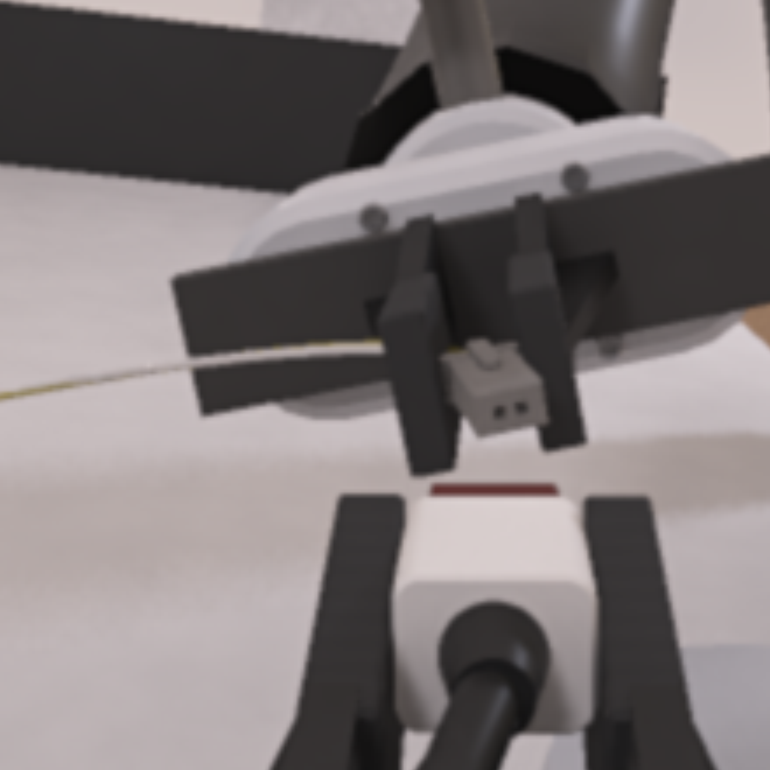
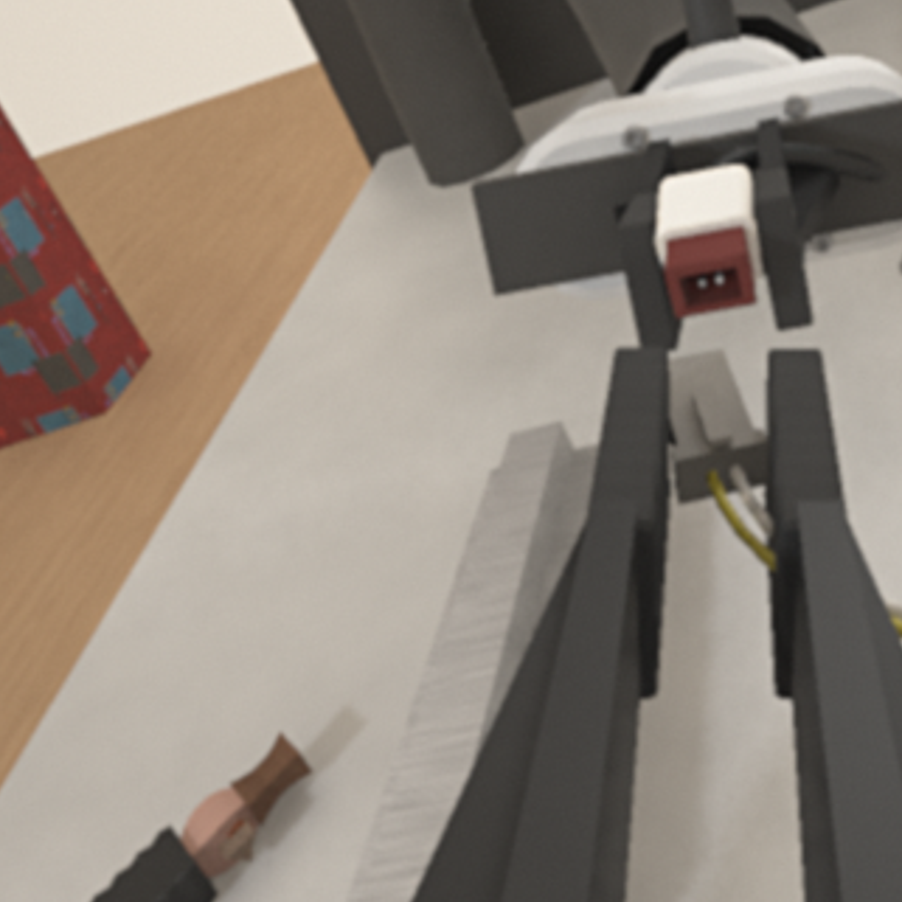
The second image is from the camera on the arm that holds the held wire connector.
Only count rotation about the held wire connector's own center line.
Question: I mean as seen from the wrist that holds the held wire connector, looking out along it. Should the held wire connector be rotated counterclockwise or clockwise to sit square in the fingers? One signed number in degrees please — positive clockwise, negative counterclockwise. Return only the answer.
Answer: 4
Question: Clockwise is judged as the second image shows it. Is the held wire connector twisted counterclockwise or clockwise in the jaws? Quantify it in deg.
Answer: Counterclockwise, 4°
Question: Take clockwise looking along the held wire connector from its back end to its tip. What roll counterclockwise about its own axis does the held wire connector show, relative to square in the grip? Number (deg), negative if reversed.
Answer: 4
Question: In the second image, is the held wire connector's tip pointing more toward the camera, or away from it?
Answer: Away
